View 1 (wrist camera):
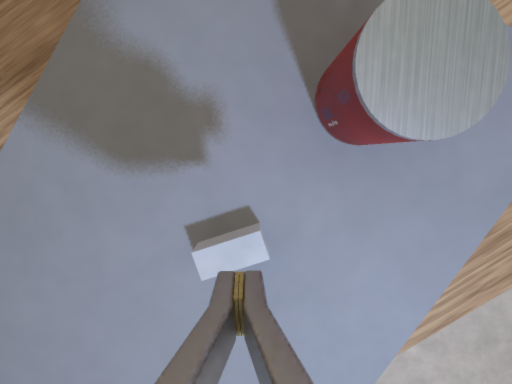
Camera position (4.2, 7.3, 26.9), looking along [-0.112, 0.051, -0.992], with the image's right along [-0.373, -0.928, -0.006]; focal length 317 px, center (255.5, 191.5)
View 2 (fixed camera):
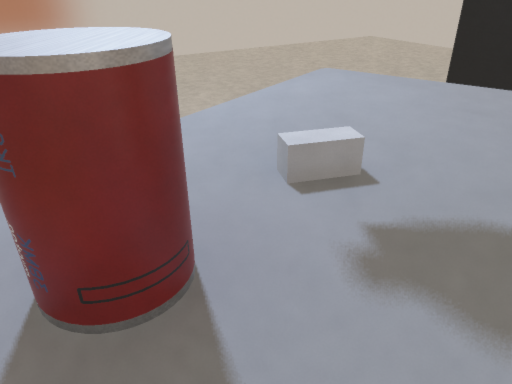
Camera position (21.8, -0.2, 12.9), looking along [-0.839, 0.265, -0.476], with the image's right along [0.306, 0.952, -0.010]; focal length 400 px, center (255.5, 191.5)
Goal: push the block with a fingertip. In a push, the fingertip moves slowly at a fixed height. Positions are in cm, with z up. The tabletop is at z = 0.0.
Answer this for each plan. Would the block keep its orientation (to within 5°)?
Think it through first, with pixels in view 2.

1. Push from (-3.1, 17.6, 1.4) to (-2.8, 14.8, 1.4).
Center of mass: (319, 153)
Path: (378, 142) to (347, 148)
The line of the push goes through the center of mass.
That leaves almost no lever to turn it.
Answer: Yes.
